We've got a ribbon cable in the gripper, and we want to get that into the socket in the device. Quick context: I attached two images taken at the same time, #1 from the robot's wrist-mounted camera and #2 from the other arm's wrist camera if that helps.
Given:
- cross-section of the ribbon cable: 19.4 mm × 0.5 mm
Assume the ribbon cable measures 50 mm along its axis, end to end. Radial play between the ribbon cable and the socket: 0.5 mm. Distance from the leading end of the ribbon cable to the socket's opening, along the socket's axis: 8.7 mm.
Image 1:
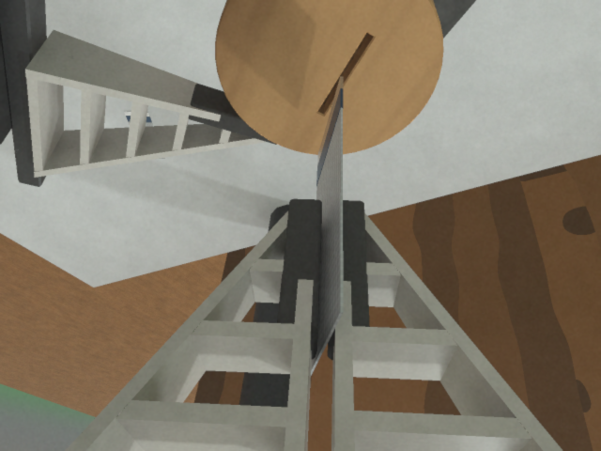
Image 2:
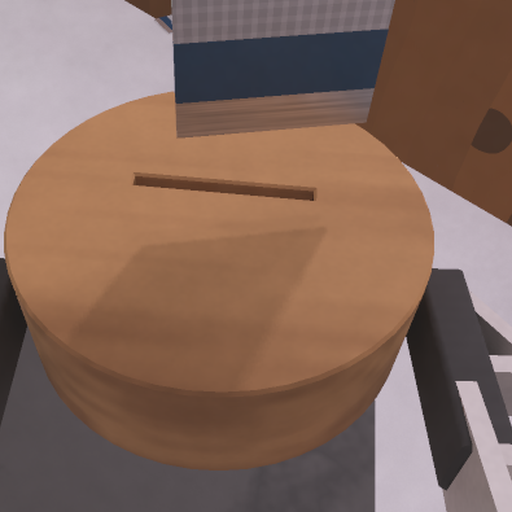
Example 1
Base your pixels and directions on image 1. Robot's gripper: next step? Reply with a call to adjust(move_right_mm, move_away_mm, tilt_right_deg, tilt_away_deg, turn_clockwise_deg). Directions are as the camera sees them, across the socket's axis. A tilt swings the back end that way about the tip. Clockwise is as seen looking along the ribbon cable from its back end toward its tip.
adjust(2.9, -4.0, 0, 0, 15)
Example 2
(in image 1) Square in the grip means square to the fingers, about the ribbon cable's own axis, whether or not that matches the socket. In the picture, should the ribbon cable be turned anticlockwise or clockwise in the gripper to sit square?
anticlockwise
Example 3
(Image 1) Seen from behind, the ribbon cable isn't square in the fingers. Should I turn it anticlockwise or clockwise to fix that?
anticlockwise
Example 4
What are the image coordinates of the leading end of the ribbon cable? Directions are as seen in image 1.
(329, 118)
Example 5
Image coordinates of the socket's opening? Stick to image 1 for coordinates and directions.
(343, 77)
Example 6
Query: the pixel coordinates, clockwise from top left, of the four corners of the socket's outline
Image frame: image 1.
(366, 33), (373, 37), (323, 115), (317, 112)
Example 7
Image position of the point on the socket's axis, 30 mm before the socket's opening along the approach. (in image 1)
(345, 174)
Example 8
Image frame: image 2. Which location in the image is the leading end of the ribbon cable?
(272, 128)
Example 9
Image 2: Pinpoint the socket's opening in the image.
(222, 186)
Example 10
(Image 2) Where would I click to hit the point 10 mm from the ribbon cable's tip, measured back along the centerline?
(281, 35)
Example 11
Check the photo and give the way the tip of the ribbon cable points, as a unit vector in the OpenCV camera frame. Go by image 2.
[0.00, 0.61, 0.79]
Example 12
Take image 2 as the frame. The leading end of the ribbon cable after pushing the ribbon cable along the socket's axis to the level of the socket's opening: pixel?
(266, 193)
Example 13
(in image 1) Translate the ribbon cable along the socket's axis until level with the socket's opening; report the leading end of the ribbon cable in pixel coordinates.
(330, 94)
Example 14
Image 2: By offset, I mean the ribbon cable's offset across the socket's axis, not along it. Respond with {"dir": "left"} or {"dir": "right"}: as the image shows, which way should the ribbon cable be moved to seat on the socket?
{"dir": "left"}
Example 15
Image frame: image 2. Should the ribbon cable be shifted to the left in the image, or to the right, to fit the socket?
It should be shifted to the left.
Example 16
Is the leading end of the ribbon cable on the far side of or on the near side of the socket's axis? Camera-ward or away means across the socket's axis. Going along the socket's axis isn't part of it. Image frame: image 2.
Near side
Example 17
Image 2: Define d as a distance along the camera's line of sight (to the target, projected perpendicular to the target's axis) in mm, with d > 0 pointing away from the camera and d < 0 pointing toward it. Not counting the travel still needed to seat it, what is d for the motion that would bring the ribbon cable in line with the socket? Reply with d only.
0.8
